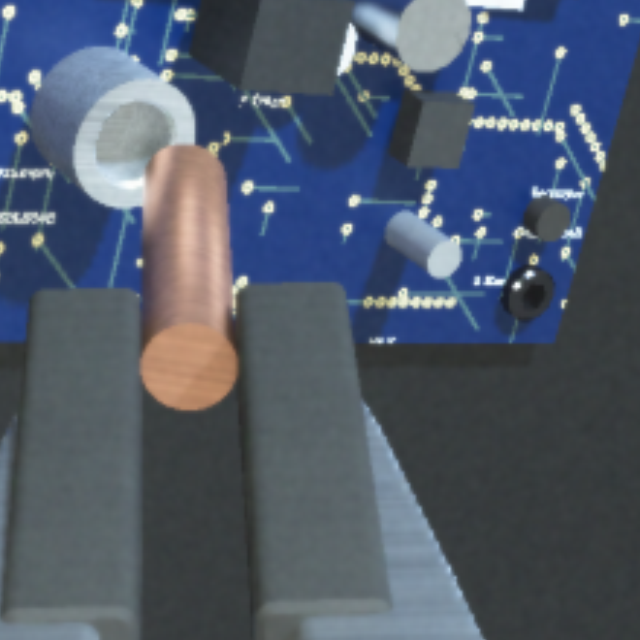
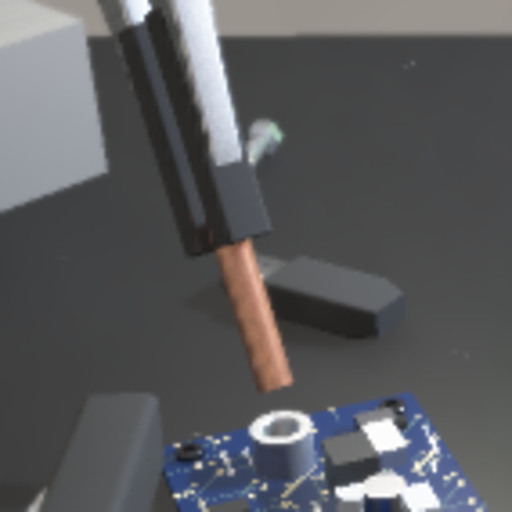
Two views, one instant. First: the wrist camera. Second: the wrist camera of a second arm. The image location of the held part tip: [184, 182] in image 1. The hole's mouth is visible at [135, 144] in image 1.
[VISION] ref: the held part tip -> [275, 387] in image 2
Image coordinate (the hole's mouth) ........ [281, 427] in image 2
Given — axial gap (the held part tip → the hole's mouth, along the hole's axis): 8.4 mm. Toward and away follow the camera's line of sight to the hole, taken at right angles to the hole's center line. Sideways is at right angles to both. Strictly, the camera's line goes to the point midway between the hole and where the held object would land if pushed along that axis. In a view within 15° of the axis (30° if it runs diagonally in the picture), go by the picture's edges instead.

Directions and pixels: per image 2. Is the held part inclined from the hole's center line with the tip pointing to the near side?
yes

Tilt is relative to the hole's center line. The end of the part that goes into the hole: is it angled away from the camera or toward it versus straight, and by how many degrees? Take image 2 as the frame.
Toward the camera, 26°

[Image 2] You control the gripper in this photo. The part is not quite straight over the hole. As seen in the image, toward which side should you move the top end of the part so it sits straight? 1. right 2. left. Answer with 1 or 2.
1

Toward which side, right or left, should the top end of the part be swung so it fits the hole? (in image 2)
right
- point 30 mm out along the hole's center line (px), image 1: [328, 290]
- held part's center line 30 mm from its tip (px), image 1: [189, 353]
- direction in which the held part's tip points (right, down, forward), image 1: [-0.02, -0.42, 0.91]
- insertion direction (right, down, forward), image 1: [-0.49, -0.39, 0.78]
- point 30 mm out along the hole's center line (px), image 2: [263, 280]
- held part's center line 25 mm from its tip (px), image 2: [234, 253]
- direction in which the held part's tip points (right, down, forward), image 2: [0.28, 0.95, 0.09]
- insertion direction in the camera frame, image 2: [0.05, 0.86, 0.50]
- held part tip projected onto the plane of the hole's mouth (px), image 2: [280, 427]
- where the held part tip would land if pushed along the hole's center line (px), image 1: [134, 144]
